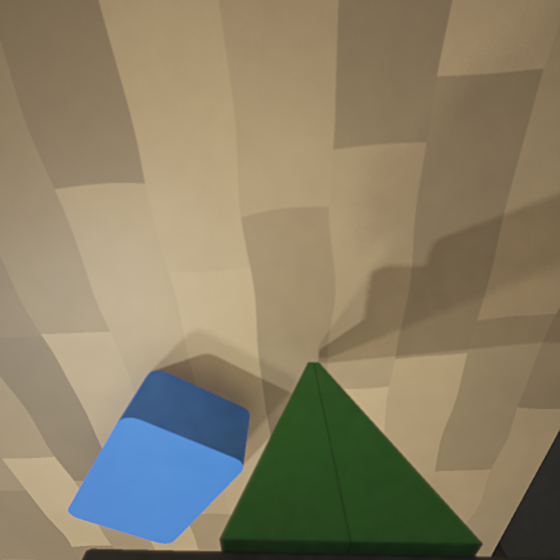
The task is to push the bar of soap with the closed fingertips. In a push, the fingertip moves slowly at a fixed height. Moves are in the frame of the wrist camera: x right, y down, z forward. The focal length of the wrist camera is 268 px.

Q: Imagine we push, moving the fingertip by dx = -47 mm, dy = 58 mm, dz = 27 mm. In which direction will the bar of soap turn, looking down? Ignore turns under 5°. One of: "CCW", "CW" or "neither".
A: CW

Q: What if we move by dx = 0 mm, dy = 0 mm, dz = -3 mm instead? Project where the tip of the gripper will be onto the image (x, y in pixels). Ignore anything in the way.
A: [313, 369]
